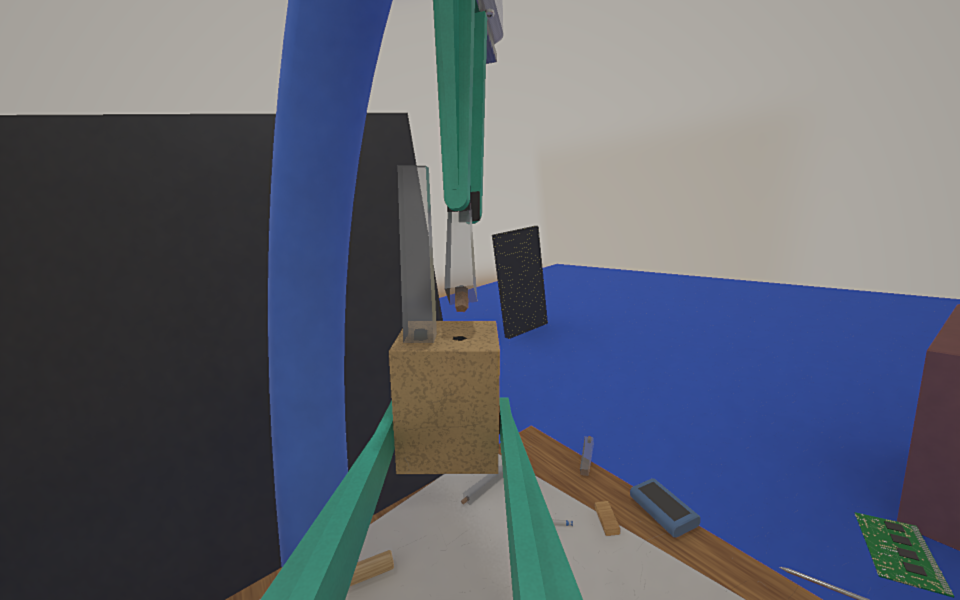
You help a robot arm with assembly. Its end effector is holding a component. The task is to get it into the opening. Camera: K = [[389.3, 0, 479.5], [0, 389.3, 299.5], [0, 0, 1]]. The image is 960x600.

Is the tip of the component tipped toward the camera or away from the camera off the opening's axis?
Toward
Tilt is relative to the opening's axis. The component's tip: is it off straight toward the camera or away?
Toward, by 52°.
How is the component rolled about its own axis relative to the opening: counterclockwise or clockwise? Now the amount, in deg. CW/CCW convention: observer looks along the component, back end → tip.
Can't tell exactly from this view: probably between 18 degrees clockwise and 16 degrees counterclockwise. I'd look again from closer, or from another side.
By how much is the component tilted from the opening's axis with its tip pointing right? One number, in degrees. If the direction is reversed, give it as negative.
0
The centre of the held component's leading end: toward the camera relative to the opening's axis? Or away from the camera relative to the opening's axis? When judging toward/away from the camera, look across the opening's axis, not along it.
Away
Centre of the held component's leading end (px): [461, 308]
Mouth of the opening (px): [459, 338]
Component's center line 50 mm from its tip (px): [460, 216]
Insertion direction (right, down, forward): [0.00, 0.97, 0.25]
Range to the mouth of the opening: 14.2 cm
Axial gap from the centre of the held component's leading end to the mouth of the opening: 10.5 mm
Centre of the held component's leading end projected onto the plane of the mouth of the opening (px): [461, 336]
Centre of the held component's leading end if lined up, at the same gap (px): [459, 310]
